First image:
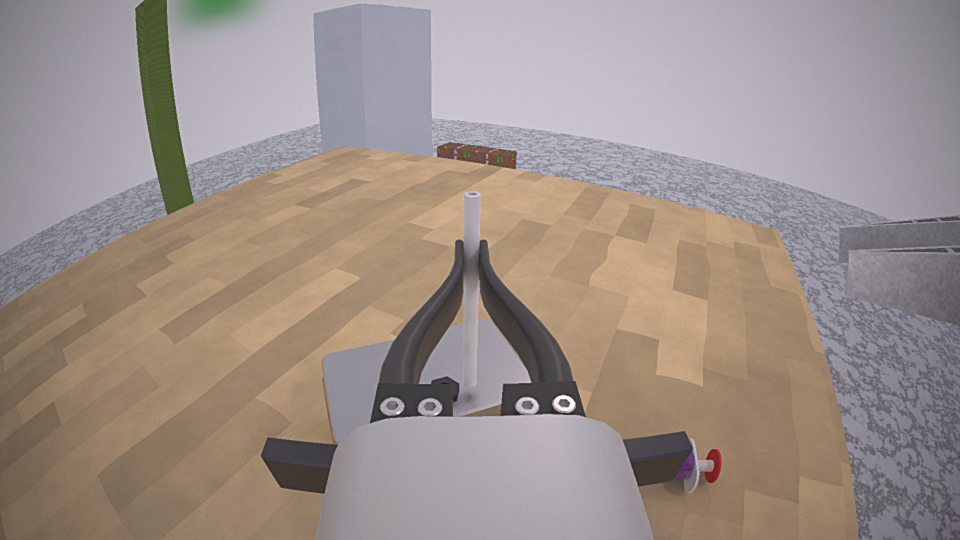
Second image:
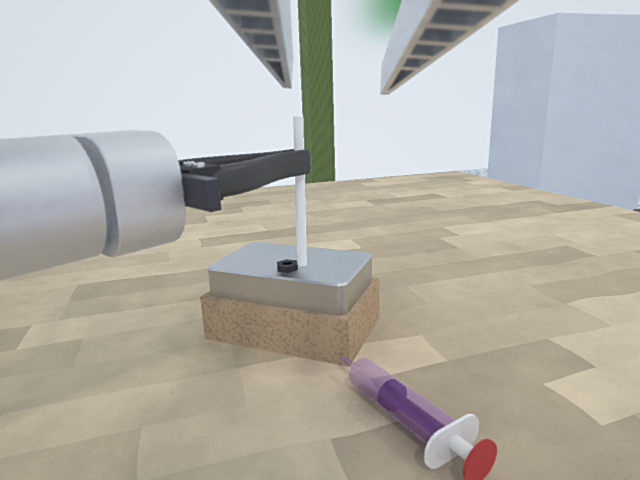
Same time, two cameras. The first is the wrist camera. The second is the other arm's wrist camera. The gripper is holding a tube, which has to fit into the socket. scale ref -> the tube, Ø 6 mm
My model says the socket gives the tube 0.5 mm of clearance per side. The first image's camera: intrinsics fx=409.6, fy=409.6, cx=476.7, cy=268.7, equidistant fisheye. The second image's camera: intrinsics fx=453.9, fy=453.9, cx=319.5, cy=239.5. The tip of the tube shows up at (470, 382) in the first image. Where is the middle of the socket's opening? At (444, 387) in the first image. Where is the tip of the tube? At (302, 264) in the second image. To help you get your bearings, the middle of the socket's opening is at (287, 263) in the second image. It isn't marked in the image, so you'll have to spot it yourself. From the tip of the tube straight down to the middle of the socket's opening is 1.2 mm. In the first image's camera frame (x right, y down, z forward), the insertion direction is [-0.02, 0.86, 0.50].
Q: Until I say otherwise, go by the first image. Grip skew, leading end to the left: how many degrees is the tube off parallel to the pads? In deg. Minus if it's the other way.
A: 0
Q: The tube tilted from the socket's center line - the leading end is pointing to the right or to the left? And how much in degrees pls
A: 0°
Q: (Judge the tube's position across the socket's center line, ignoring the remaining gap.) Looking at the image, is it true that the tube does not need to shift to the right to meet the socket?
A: Yes
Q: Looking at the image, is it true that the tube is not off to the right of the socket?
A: No
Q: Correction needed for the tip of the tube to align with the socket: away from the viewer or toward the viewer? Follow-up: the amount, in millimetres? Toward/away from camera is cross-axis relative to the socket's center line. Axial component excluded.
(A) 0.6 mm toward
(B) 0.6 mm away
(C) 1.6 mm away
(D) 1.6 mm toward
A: D
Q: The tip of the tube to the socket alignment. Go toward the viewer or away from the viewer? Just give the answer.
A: toward
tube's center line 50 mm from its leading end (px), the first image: (470, 293)
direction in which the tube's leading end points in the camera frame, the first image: [-0.02, 0.88, 0.48]
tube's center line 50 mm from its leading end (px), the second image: (300, 187)
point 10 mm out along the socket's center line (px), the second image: (286, 248)
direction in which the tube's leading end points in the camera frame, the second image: [0.02, 0.96, 0.28]
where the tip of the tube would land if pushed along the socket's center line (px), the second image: (302, 266)
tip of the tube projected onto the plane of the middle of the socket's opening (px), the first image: (470, 384)
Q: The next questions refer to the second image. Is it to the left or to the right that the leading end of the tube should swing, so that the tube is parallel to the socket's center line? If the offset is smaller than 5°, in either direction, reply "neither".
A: neither
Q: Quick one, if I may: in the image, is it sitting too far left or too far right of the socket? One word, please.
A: right
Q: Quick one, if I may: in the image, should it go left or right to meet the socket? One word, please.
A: left
